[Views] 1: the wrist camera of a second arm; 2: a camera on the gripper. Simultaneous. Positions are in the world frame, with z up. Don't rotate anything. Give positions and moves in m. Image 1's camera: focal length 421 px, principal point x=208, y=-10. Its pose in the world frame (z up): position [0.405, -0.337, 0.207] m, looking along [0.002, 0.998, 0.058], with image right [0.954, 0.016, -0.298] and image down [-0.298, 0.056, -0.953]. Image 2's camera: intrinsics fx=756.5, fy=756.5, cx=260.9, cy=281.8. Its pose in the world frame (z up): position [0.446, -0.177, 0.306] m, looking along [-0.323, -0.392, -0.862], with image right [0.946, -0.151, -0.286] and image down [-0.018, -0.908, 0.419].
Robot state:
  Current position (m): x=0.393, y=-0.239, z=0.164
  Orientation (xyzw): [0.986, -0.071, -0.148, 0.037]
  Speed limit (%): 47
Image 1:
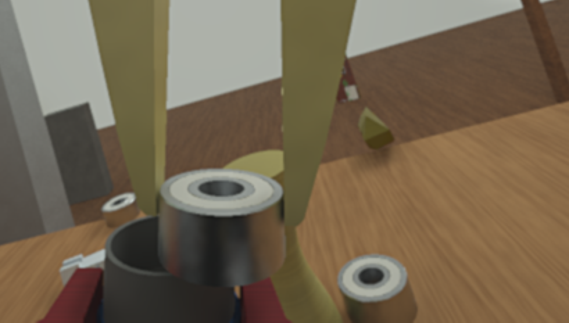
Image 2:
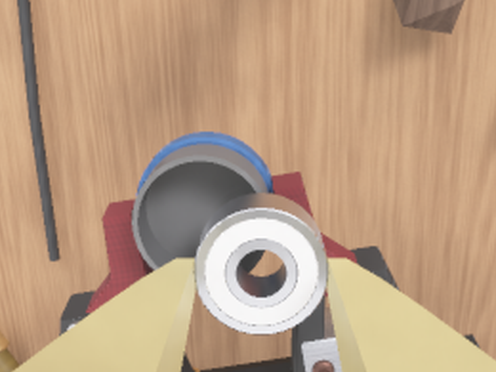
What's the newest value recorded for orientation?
[0.986, -0.071, -0.148, 0.037]
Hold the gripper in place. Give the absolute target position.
x=0.393, y=-0.239, z=0.164
